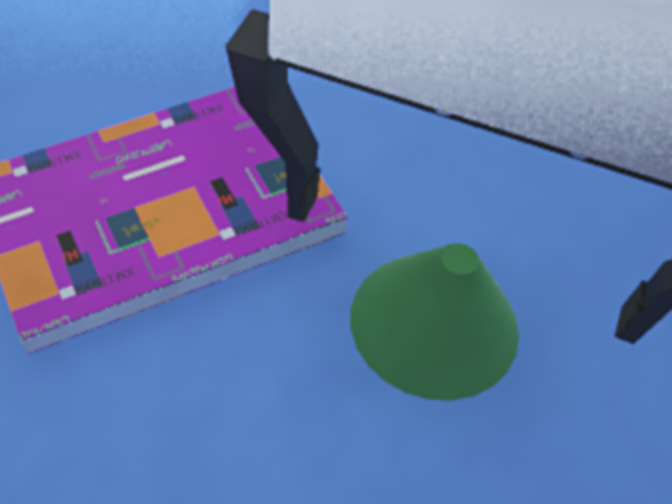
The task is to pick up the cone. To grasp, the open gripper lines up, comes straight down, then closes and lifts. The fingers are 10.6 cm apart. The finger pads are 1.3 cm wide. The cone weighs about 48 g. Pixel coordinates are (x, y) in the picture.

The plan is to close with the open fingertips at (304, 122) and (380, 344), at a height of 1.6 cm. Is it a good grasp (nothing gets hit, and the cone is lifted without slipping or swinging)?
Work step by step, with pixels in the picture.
Way in: clear.
The fingers overlap it by 0.3 cm from their tips.
They only catch its edge, so the first finger pushes it aside.
Answer: No.
